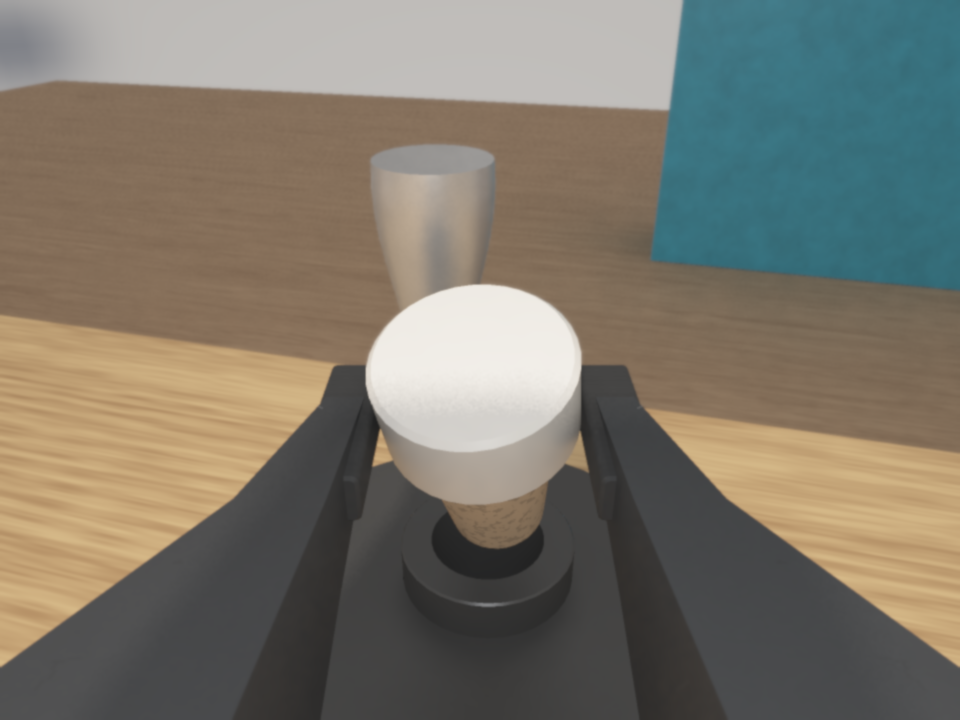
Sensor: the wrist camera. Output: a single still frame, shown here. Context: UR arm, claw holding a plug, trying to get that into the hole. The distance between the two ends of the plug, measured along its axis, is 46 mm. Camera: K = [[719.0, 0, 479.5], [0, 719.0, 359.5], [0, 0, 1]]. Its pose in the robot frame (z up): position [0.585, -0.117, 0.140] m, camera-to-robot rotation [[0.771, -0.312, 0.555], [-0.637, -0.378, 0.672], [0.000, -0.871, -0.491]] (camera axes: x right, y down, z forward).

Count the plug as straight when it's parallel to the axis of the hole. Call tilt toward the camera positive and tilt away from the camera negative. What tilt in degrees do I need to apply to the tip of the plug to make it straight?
+20°

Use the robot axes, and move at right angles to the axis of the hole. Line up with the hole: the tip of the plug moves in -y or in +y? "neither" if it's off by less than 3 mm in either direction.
+y

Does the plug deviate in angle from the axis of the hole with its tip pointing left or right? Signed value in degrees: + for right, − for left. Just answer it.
6

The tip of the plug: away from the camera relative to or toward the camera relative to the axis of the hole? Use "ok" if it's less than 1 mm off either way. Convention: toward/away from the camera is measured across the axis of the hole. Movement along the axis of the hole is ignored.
toward

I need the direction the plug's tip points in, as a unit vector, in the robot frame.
[0.30, 0.20, -0.93]

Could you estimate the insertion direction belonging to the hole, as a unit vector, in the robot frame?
[0.00, 0.00, -1.00]

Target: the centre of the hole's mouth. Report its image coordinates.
(487, 537)

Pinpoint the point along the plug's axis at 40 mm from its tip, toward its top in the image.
(476, 382)

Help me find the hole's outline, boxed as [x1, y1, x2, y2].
[431, 499, 543, 579]

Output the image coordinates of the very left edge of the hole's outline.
(431, 536)

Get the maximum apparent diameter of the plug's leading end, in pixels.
92 px

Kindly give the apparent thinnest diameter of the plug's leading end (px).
82 px

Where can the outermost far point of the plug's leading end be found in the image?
(496, 466)

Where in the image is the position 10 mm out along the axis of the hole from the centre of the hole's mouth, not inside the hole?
(488, 500)

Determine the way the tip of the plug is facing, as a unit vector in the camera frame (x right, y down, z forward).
[0.10, 0.64, 0.76]

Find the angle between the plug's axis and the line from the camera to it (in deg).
29°

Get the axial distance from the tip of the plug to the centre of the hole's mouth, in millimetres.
11.9 mm

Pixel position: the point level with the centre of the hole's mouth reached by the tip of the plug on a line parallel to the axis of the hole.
(496, 549)

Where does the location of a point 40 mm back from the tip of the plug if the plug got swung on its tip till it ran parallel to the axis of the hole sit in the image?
(500, 328)

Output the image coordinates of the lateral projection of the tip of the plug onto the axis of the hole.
(488, 493)
